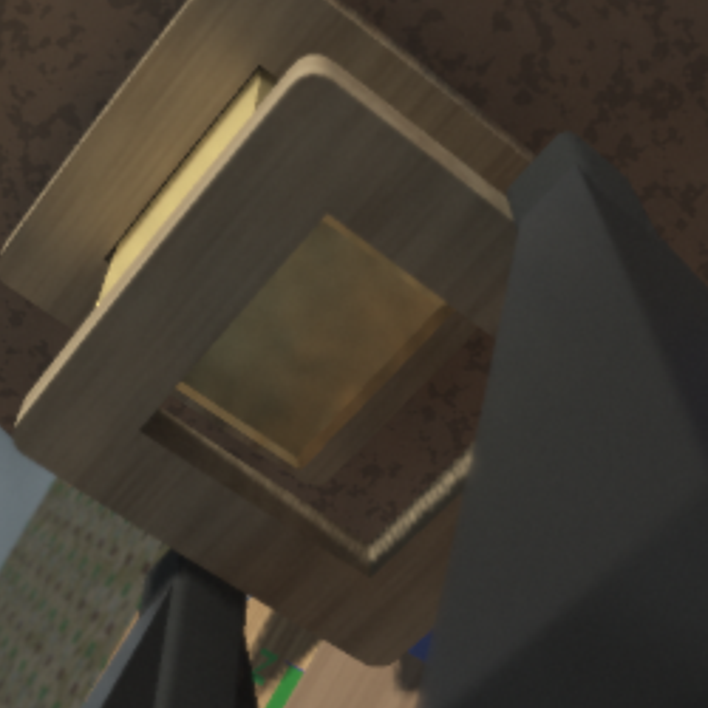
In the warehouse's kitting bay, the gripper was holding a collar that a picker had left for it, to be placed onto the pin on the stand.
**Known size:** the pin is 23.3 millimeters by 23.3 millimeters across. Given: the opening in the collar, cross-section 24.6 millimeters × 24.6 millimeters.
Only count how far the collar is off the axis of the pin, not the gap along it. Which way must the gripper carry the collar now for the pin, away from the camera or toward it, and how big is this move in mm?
Toward the camera, 4 mm.

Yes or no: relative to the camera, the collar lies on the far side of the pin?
Yes

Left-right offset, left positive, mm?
-6 mm
